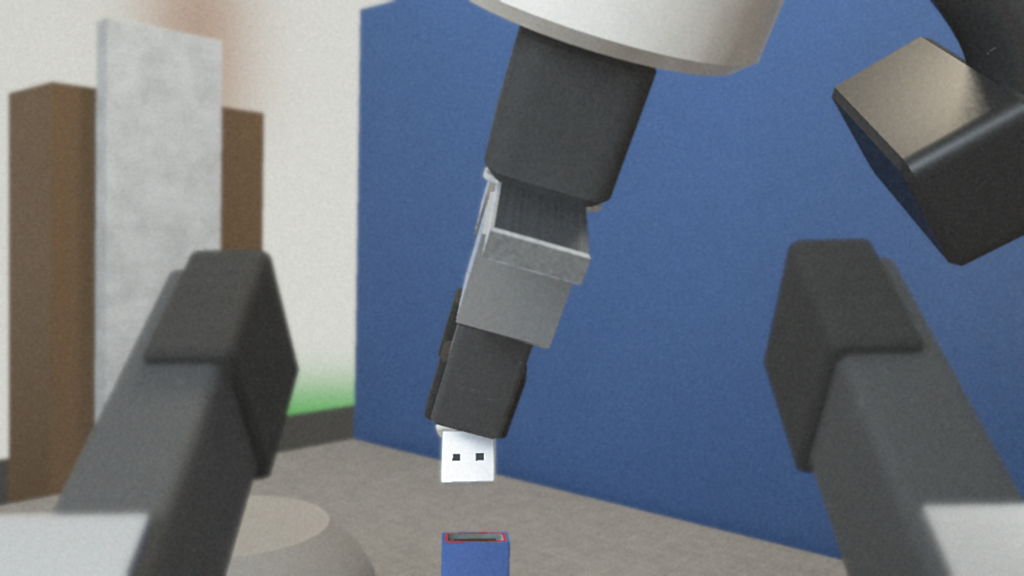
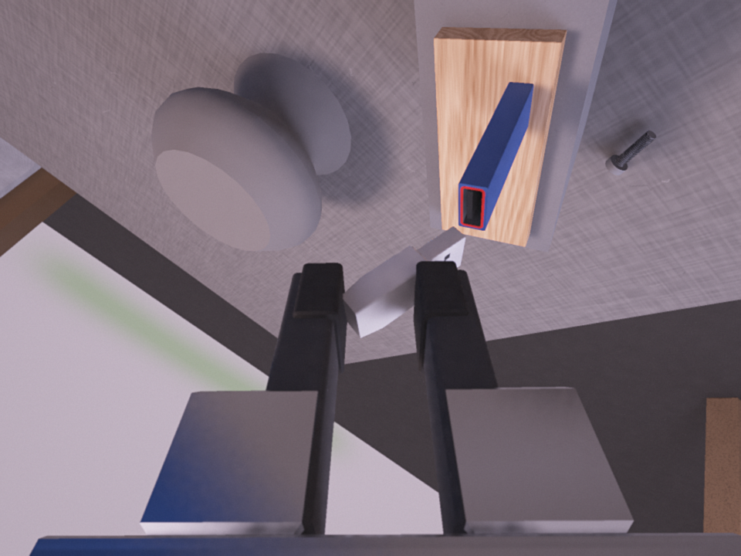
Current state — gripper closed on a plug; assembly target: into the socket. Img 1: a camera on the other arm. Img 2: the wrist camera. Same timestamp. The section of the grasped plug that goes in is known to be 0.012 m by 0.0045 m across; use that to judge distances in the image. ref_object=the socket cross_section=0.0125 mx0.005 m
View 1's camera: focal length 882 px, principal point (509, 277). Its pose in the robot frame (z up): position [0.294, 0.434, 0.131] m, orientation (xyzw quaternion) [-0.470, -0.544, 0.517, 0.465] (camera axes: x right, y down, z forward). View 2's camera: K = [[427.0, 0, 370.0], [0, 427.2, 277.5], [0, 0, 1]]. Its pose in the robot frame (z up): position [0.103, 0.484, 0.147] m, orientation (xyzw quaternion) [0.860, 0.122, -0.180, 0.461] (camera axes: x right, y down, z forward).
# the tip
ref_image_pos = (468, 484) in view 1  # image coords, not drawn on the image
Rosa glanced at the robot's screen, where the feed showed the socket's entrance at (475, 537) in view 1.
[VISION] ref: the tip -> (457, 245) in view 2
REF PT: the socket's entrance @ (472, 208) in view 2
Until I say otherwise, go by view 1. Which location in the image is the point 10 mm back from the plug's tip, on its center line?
(469, 441)

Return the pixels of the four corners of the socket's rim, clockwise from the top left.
(447, 534), (501, 533), (503, 540), (448, 541)

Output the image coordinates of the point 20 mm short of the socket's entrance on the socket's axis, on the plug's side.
(477, 450)

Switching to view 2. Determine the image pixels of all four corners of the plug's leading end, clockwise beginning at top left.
(453, 225), (466, 236), (460, 265), (449, 254)

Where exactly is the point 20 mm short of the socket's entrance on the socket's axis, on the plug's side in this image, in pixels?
(446, 264)

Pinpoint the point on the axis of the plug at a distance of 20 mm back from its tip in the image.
(394, 288)

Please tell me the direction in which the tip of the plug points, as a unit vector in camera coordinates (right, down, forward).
[0.80, -0.53, 0.28]

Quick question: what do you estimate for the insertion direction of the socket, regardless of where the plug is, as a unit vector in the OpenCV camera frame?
[0.42, -0.75, 0.51]

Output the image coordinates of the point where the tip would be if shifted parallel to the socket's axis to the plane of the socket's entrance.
(472, 213)

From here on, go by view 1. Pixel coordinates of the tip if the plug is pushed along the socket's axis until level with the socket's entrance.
(467, 537)

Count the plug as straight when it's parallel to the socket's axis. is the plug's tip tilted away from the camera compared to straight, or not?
no

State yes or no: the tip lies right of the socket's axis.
No

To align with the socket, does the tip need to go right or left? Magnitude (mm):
2 mm right

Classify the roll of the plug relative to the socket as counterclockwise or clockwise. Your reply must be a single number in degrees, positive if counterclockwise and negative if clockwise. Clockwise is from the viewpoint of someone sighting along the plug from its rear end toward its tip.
-8

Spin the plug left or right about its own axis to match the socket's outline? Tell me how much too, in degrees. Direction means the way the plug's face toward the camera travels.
8 degrees right

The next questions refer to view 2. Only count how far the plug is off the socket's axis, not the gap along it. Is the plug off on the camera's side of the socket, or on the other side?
the other side
